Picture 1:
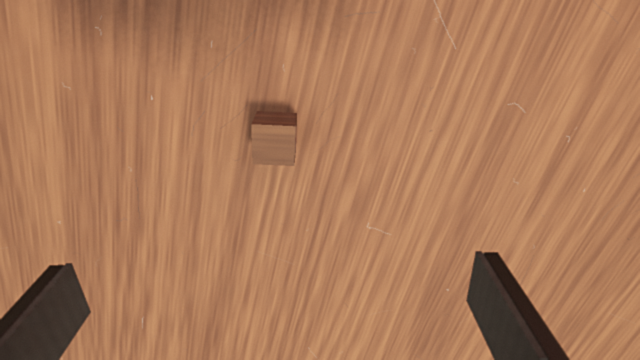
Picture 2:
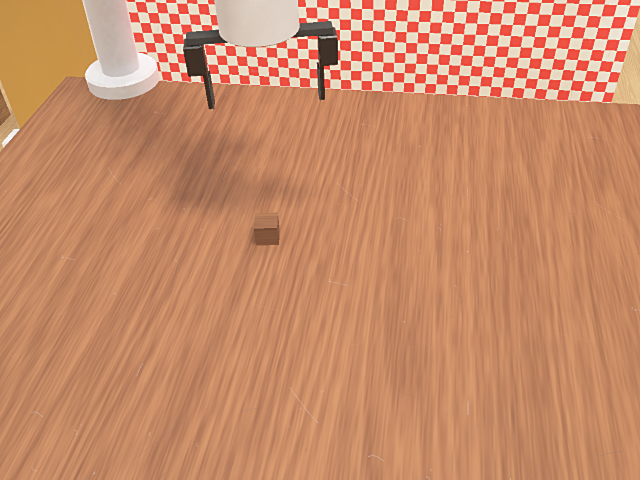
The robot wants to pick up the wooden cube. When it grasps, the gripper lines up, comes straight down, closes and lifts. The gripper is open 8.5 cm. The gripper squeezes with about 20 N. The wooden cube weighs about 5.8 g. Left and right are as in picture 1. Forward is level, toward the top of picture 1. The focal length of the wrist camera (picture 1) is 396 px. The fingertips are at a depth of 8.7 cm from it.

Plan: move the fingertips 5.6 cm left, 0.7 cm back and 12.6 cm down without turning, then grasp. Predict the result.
A finger hits the wooden cube on the way in.

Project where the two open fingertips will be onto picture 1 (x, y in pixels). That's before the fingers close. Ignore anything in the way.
(103, 126) and (270, 121)
